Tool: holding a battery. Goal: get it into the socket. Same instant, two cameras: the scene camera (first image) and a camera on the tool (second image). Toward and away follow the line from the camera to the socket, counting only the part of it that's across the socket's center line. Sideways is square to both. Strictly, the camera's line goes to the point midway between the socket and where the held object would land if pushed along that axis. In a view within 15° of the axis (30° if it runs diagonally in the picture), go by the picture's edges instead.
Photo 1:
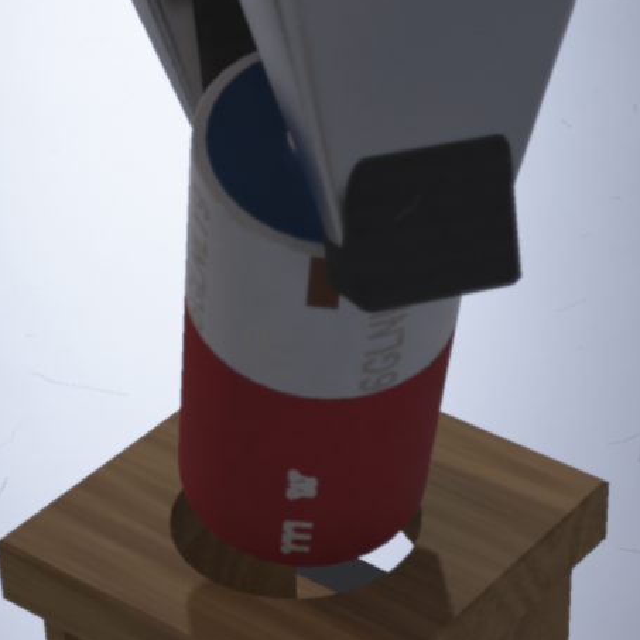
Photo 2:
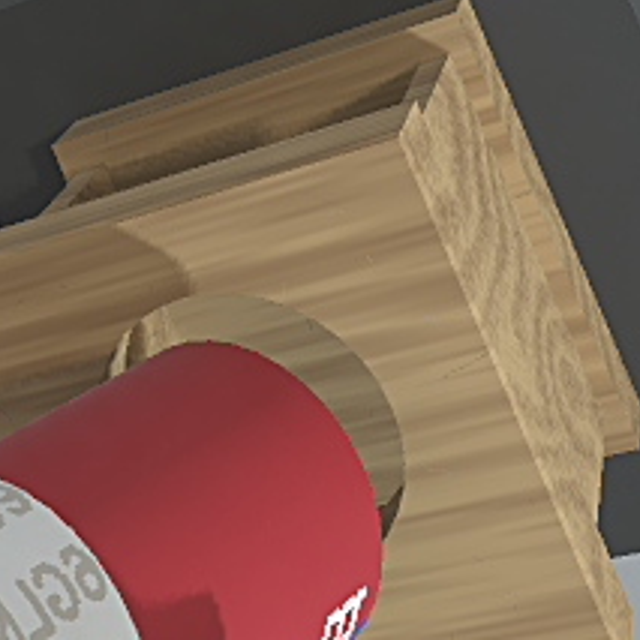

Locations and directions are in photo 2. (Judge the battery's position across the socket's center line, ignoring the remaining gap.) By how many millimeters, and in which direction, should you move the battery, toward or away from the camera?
1.1 mm toward the camera
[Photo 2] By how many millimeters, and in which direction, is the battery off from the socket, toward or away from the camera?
1.1 mm away from the camera
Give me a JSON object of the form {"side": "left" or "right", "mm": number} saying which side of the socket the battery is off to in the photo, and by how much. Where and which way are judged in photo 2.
{"side": "right", "mm": 1.5}
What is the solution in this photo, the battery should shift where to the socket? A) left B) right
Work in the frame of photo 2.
A
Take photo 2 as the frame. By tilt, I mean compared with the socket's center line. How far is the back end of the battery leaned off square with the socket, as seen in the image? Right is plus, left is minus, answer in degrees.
-19°
